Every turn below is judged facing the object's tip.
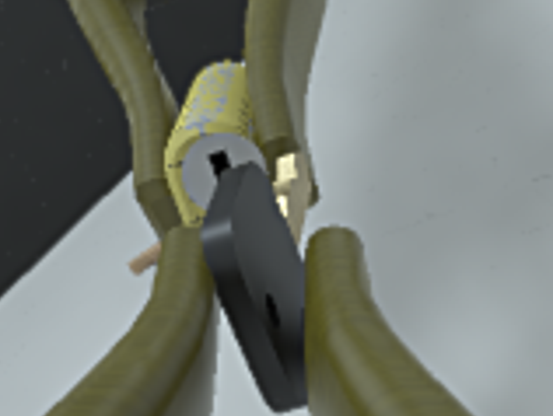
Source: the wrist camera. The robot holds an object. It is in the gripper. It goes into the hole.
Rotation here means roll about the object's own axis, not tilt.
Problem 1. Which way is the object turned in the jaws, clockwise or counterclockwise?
Clockwise
